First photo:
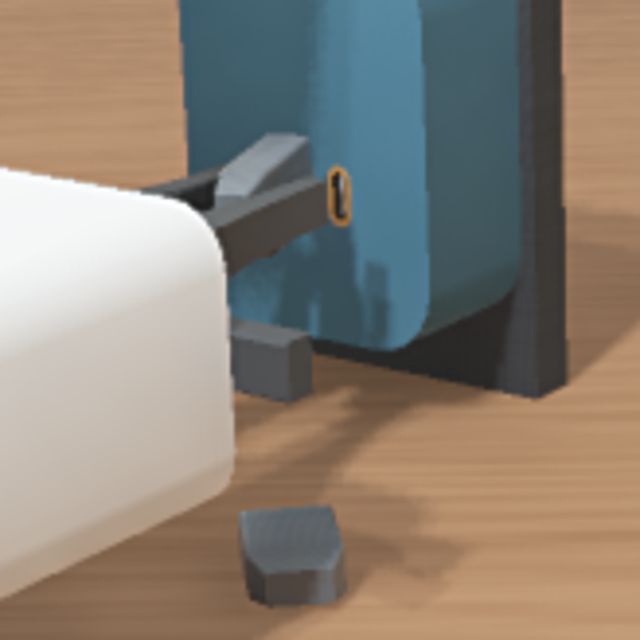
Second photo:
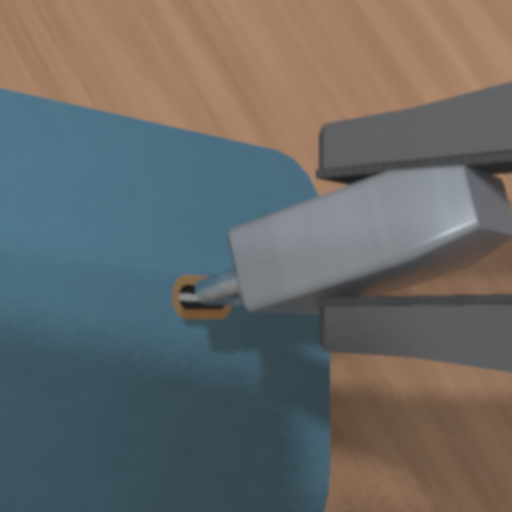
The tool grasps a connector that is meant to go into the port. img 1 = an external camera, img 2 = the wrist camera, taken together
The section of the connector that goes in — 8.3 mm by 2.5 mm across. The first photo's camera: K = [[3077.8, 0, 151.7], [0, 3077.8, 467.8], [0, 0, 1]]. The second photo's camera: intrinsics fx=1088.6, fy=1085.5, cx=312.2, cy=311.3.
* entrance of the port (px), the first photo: (339, 196)
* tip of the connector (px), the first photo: (308, 163)
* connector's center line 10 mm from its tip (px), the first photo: (284, 183)
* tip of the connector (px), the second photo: (217, 293)
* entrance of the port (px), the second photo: (203, 297)
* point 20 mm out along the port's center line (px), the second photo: (354, 294)
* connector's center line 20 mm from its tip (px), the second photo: (387, 236)
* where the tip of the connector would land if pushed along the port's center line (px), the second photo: (156, 295)
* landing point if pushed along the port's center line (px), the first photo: (338, 152)
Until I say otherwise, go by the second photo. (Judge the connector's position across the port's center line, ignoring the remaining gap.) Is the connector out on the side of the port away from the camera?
No
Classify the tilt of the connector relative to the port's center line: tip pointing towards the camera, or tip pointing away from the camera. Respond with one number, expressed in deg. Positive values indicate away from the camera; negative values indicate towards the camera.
-5
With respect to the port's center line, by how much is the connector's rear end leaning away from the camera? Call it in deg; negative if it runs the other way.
+5
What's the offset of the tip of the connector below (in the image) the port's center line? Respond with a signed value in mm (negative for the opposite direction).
-0.4
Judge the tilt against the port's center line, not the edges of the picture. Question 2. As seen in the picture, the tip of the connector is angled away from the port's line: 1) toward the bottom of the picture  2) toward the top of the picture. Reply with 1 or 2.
1
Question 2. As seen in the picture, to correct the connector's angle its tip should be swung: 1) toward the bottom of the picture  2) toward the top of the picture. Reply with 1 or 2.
2
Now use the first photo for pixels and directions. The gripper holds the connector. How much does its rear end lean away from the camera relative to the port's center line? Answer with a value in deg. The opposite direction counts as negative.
-12
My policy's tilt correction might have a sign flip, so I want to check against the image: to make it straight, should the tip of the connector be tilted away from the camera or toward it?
The tip should be tilted toward the camera.
